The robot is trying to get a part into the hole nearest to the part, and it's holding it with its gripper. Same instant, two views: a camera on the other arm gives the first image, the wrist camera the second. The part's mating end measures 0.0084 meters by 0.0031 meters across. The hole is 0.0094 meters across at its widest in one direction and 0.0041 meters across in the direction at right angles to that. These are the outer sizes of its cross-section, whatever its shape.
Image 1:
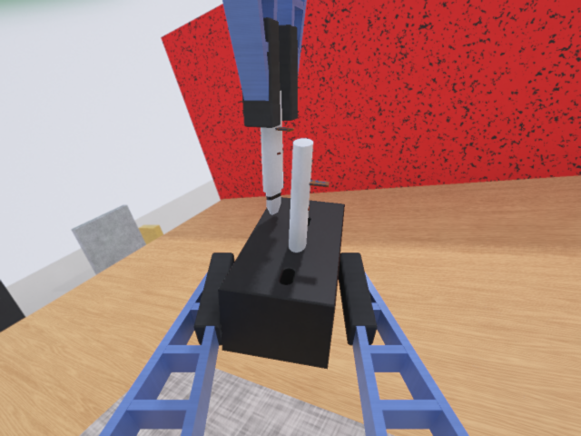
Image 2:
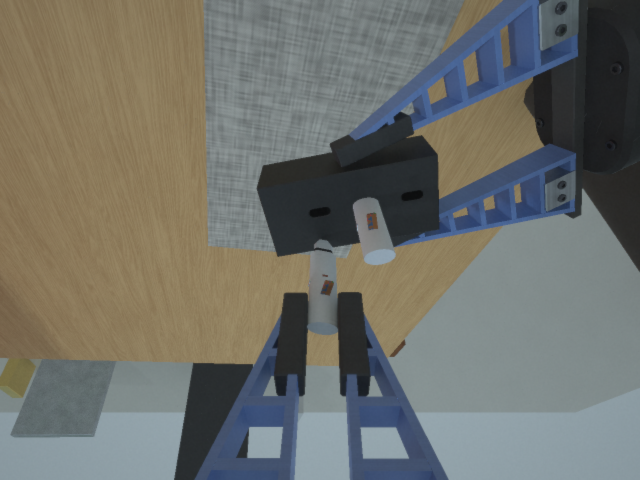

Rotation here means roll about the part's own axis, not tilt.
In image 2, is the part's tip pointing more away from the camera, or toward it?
Away
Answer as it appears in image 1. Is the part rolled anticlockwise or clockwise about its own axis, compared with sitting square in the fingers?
Clockwise
